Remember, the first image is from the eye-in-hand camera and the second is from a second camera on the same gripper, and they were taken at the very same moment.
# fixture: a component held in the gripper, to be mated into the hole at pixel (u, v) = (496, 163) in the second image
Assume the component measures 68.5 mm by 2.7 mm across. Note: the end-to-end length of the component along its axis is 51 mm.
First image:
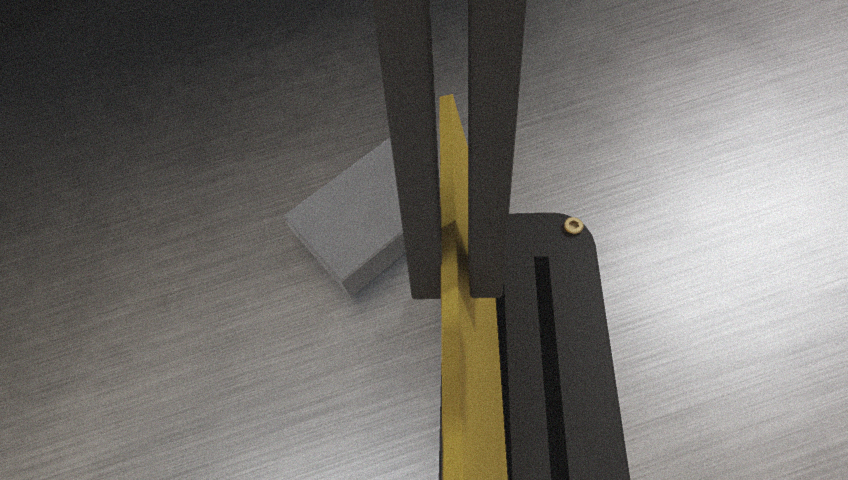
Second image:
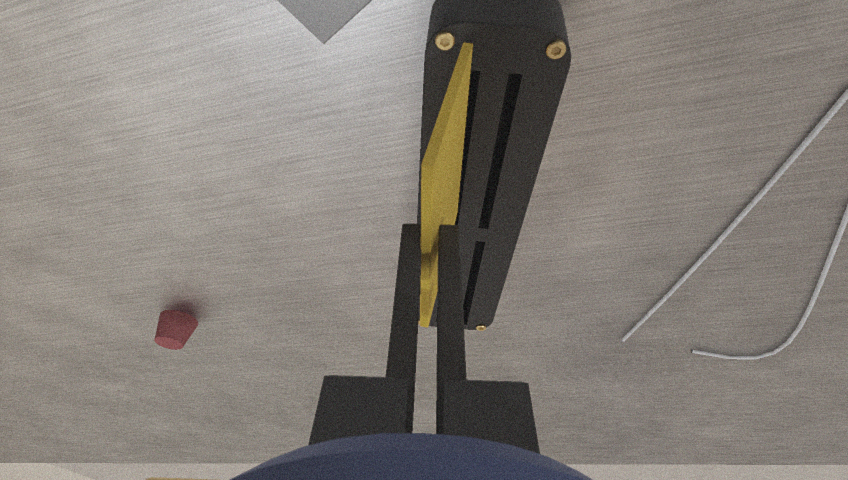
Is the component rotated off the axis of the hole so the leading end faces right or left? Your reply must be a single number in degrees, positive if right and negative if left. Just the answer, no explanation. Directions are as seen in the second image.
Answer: 8

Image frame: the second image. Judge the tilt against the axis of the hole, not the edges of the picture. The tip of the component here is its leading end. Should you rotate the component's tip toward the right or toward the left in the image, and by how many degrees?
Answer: Toward the left, 8°

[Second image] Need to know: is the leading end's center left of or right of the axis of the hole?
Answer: left

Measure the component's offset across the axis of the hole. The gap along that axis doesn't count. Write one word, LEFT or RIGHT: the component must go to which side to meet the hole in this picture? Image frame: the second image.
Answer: RIGHT

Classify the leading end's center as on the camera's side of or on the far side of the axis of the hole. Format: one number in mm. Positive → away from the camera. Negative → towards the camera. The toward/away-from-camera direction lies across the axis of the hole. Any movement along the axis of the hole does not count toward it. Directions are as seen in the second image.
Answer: -11.4

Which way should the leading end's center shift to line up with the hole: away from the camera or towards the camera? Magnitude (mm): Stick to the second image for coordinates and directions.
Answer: 11.4 mm away

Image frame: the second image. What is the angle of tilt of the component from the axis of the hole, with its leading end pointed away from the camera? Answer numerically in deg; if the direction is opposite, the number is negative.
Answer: 1

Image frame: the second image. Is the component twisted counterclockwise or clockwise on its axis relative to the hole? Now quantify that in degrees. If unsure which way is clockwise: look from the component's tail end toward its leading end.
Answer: 2° counterclockwise
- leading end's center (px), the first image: (493,344)
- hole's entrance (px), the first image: (552,387)
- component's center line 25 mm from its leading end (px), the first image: (475,306)
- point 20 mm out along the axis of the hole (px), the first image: (563,363)
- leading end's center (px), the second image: (459,141)
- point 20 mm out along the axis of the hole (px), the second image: (497,206)
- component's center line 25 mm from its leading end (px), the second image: (444,194)
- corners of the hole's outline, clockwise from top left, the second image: (508,73), (522,74), (488,229), (478,228)
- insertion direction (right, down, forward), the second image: [0.08, -0.78, 0.62]
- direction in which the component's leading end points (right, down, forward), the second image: [0.22, -0.76, 0.62]
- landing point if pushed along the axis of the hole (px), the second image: (460,137)
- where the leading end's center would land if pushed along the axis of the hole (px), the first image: (493,346)

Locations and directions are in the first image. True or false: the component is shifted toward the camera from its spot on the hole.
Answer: False

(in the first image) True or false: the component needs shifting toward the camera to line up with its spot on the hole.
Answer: True
